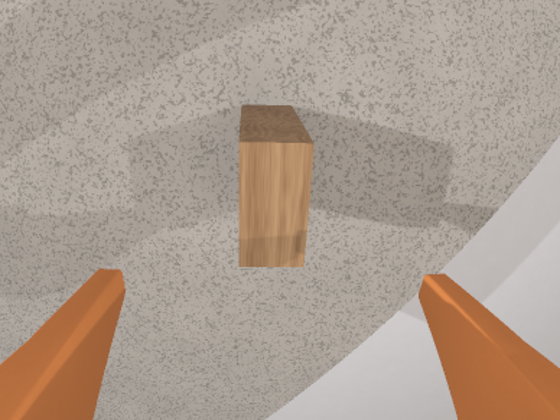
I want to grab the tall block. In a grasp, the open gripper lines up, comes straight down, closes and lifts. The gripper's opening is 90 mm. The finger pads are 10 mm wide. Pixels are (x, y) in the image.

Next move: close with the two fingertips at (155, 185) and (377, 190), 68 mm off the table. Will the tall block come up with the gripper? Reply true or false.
true
